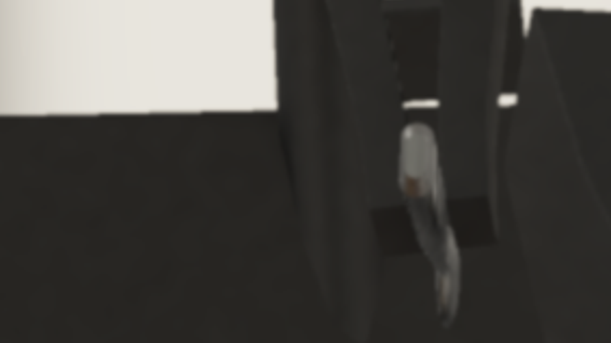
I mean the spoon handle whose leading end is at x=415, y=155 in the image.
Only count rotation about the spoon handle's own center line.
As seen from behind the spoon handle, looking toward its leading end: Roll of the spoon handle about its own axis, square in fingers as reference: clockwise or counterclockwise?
counterclockwise

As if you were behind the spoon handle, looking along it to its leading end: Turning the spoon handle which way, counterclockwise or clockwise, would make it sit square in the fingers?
clockwise
